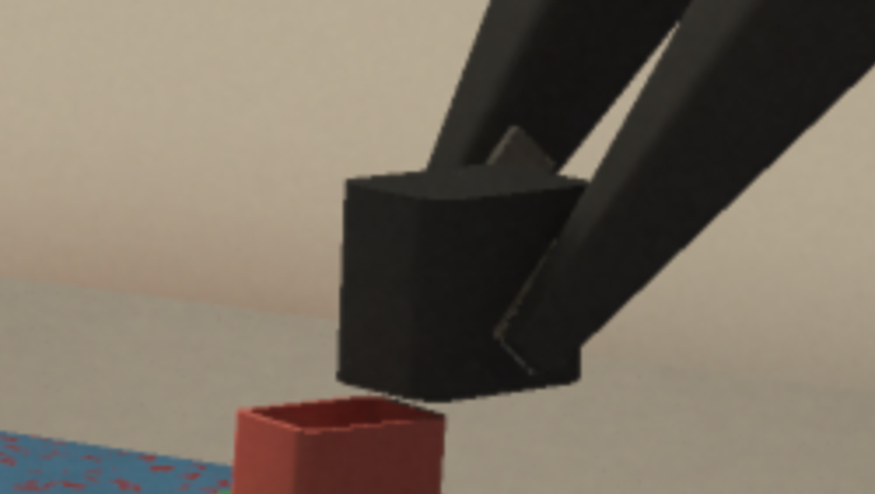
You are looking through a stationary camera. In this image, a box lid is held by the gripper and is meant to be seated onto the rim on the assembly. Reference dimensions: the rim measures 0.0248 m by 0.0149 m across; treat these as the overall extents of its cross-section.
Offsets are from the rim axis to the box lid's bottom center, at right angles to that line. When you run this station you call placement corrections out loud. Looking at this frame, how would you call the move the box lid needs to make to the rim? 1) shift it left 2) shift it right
1

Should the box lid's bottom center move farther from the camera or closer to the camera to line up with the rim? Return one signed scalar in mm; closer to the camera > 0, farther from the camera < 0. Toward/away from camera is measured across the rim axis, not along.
12.6

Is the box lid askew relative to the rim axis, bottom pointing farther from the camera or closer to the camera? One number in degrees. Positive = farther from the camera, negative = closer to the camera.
0

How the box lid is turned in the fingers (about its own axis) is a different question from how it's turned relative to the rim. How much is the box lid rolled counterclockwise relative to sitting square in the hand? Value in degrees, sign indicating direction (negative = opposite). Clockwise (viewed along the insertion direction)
8

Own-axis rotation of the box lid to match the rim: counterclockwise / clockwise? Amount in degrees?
3 degrees clockwise
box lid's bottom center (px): [458, 380]
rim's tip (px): [341, 413]
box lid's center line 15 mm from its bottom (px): [463, 266]
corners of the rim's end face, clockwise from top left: [229, 409], [376, 393], [454, 416], [305, 433]
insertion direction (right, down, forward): [-0.04, 0.98, 0.19]
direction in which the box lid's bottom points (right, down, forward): [-0.01, 0.98, 0.18]
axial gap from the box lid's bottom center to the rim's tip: 2.8 mm
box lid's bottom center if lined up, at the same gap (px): [343, 391]
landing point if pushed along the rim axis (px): [456, 401]
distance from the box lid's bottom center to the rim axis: 19.2 mm
